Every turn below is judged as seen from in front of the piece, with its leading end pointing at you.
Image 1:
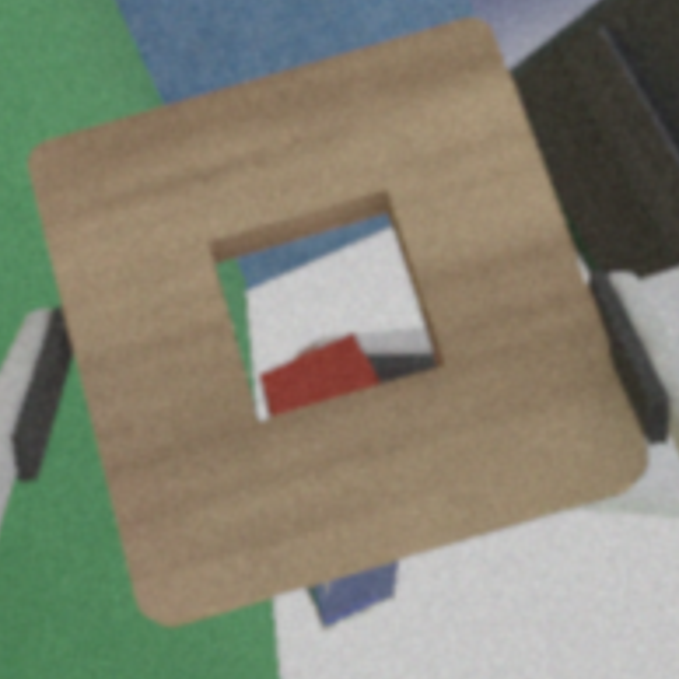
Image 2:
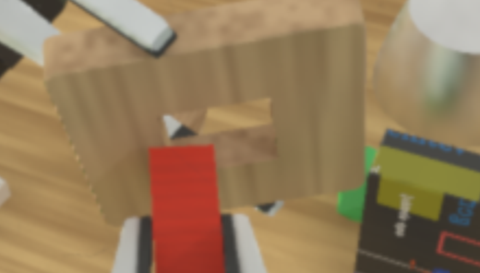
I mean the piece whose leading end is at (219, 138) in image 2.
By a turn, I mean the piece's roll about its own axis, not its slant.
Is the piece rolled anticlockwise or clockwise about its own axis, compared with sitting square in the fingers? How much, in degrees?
13° clockwise
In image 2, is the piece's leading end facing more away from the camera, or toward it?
toward
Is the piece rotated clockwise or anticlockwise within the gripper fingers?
clockwise
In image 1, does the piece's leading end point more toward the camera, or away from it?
away
